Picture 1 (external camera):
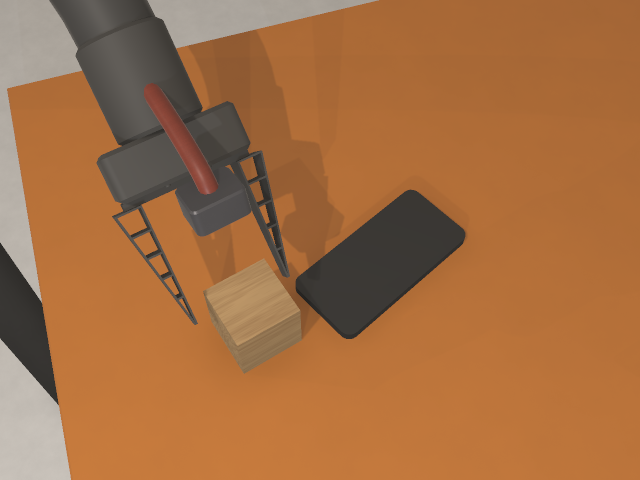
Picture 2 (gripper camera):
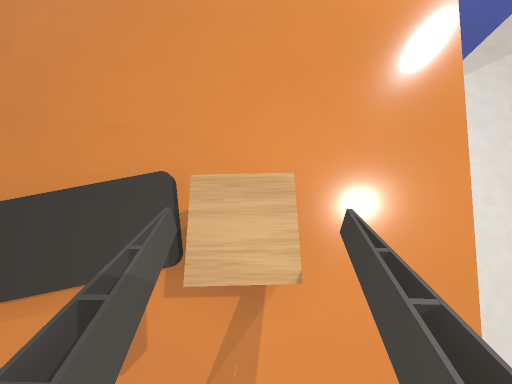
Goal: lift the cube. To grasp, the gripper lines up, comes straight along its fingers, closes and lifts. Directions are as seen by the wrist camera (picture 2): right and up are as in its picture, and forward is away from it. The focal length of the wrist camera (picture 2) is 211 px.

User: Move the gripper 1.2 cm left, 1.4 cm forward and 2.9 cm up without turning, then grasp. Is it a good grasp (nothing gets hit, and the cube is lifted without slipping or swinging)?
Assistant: No

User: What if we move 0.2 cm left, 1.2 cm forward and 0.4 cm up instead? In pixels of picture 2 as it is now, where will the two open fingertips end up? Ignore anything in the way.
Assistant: (179, 209) and (330, 211)

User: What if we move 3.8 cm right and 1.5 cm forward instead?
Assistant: (253, 216) and (401, 217)

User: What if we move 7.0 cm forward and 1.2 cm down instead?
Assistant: (207, 223) and (307, 224)
